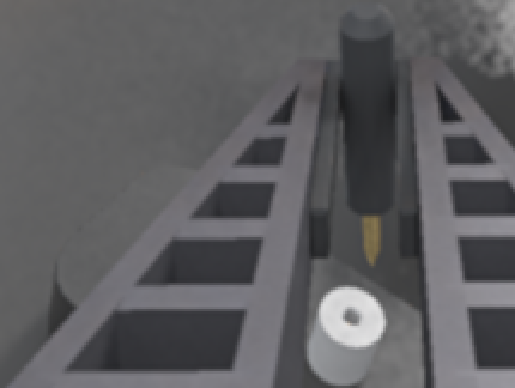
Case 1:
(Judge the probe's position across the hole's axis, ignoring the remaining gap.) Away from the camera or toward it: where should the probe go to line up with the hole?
Away from it
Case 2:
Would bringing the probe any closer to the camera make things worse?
Yes
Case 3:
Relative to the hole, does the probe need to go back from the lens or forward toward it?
Back from the lens, 1 mm.
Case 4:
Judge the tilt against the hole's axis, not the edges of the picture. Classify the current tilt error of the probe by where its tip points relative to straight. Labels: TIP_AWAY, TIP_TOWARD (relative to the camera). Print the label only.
TIP_AWAY
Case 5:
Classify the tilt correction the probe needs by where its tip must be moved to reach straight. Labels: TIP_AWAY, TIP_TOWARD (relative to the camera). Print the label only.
TIP_TOWARD
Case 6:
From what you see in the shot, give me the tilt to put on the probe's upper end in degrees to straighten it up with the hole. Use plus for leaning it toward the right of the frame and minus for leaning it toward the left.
13.8°
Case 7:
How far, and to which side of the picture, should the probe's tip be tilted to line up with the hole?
13.8° to the left
